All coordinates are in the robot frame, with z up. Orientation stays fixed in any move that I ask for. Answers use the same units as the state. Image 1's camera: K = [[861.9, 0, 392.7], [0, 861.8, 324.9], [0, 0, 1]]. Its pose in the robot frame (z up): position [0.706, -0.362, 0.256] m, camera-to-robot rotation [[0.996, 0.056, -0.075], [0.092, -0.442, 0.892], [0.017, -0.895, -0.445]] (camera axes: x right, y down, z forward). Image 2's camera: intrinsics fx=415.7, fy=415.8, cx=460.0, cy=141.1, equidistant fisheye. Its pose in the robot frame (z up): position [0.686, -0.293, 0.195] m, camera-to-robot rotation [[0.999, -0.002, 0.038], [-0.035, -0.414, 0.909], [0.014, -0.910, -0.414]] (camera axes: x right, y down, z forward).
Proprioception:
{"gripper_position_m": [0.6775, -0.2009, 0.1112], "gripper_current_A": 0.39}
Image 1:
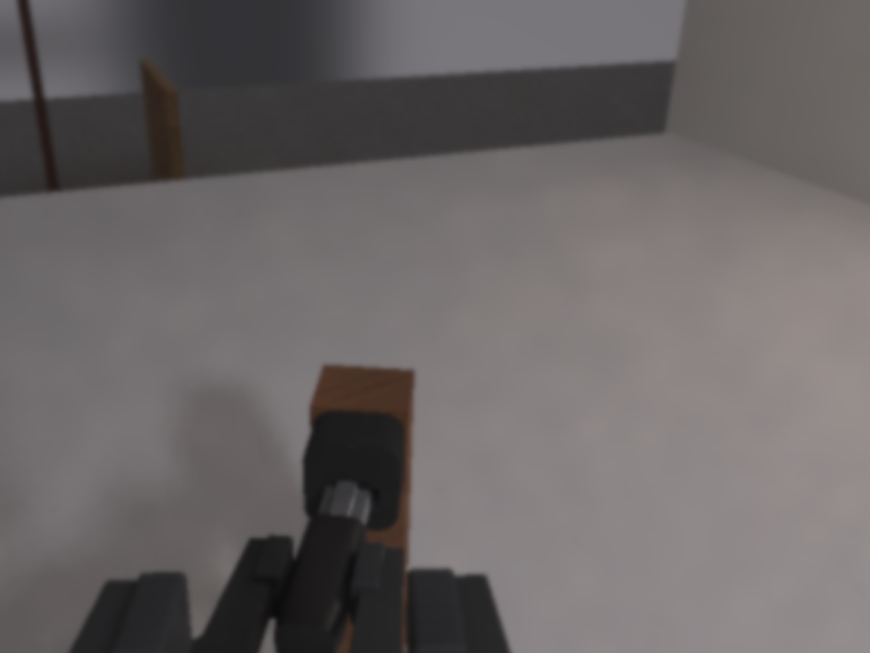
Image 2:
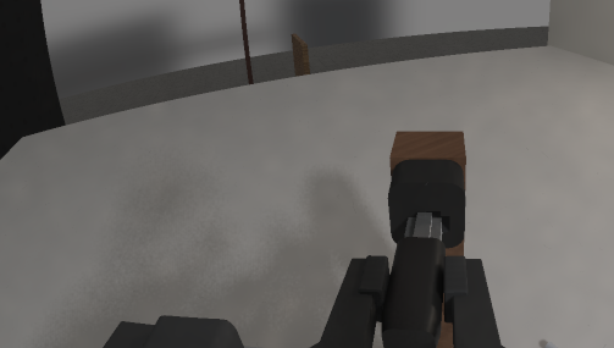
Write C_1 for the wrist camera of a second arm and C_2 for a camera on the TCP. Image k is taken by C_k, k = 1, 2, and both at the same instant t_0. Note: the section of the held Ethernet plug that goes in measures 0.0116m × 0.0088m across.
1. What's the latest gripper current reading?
0.39 A
